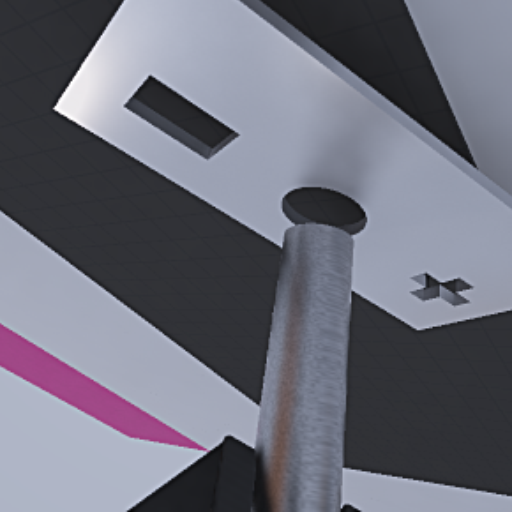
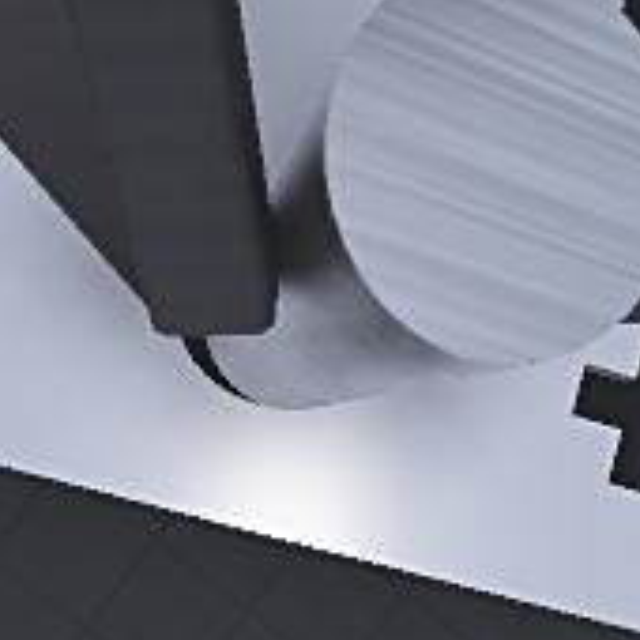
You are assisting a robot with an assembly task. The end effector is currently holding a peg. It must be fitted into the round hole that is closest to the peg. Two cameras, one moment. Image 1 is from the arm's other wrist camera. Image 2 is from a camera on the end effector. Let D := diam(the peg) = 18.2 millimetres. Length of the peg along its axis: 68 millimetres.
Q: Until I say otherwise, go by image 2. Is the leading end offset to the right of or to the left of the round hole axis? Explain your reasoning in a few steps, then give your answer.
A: Leading end at (290, 322), round hole at (277, 299)
Gap along the axis ≈ 5.5 mm
Pushed straight in, it lands at (290, 331)
Its miss has a component of 12.3 px to the right
Scale that way ≈ 9.14 px/mm
Offset = 12.3 / 9.14 = 1.3 mm
=> right
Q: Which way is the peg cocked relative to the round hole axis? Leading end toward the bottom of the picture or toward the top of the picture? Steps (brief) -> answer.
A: Leading end at (290, 322)
50 mm back along its center line: (413, 236)
If it were straight, that would be at (295, 173)
The difference has a component of 55.2 px toward the bottom of the picture
At about 17.03 px/mm, that's 55.2 / 17.03 = 3.2 mm
Its rear end leans asin(3.2 / 50) = 4° that way, so its leading end points toward the top of the picture
=> up
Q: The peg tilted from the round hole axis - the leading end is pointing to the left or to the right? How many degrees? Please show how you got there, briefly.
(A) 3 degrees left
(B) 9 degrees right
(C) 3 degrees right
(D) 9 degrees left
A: Leading end at (290, 322)
50 mm back along its center line: (413, 236)
If it were straight, that would be at (295, 173)
The difference has a component of 118.5 px to the right
At about 16.02 px/mm, that's 118.5 / 16.02 = 7.4 mm
Its rear end leans asin(7.4 / 50) = 9° that way, so its leading end points to the left
=> D
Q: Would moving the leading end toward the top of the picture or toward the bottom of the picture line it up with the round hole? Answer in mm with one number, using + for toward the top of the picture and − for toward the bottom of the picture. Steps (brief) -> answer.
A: Leading end at (290, 322), round hole at (277, 299)
Gap along the axis ≈ 5.5 mm
Pushed straight in, it lands at (290, 331)
Its miss has a component of 31.4 px toward the bottom of the picture
Scale that way ≈ 9.48 px/mm
Offset = 31.4 / 9.48 = 3.3 mm
=> +3.3
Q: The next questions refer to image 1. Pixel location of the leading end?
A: (318, 238)
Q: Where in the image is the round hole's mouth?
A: (323, 213)
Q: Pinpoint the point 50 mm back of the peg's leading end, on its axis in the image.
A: (296, 477)
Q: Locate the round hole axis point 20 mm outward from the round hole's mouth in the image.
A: (307, 285)
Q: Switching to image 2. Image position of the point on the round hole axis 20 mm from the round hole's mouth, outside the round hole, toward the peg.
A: (275, 255)
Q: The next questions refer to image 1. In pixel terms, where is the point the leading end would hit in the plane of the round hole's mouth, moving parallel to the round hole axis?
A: (322, 220)
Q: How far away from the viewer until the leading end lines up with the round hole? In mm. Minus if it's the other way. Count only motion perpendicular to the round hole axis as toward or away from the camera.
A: -3.6
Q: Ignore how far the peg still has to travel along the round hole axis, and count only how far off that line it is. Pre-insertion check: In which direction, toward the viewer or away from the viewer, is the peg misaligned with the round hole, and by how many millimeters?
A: Away from the viewer, 3.6 mm
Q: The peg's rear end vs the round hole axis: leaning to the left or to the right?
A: right
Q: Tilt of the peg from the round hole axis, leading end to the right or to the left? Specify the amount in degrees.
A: left, 7 degrees
